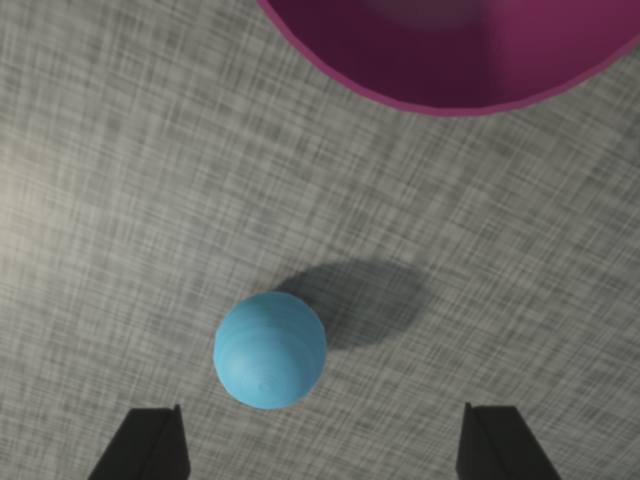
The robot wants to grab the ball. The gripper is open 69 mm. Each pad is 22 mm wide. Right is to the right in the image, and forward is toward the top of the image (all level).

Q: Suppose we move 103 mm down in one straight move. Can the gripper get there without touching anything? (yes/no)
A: yes

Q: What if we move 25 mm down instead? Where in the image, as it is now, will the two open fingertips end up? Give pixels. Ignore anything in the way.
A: (212, 372) and (432, 371)

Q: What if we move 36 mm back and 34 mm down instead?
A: (228, 434) and (415, 433)

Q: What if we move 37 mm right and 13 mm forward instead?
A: (332, 397) and (619, 395)

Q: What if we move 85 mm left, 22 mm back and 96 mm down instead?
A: (86, 313) and (221, 312)

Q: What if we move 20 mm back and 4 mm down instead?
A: (199, 478) and (445, 476)
